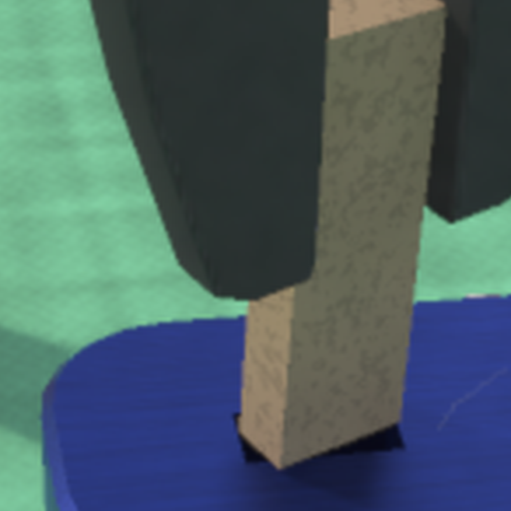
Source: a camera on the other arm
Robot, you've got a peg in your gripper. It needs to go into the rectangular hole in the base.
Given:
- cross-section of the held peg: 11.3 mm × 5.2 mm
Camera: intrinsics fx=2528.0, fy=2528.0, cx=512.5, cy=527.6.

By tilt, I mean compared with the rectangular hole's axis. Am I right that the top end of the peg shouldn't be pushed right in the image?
Yes
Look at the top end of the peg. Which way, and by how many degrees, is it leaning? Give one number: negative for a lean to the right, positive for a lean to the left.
-2°
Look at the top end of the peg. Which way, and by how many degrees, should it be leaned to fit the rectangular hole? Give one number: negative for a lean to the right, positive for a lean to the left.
+2°
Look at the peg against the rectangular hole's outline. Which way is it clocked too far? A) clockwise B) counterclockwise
B
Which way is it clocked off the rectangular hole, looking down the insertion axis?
Counterclockwise
